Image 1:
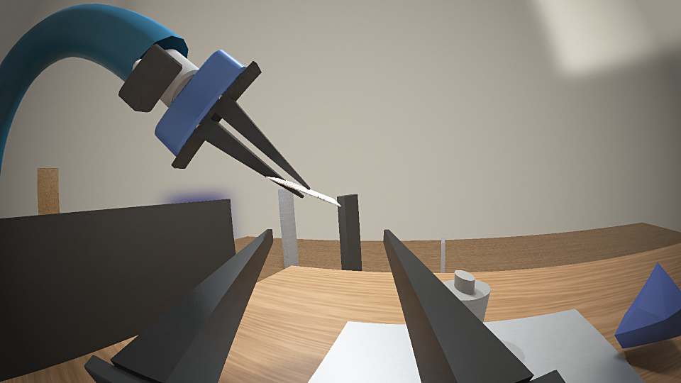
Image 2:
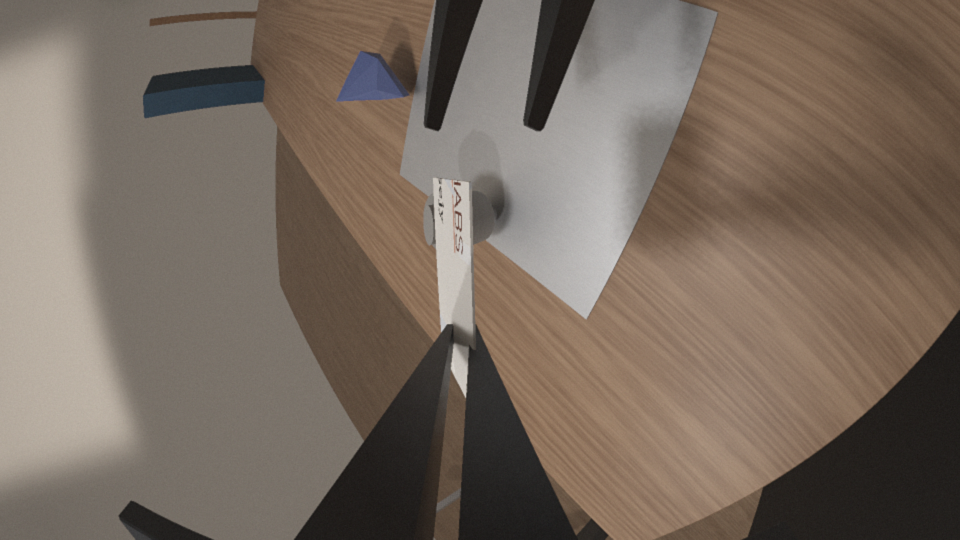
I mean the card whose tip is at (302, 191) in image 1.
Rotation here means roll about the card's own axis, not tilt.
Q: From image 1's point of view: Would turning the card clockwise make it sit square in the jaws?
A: yes

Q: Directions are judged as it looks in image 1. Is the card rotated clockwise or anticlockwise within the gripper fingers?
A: anticlockwise

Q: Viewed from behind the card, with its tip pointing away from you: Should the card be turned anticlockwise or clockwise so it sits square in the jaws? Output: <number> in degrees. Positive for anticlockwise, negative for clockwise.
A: 18
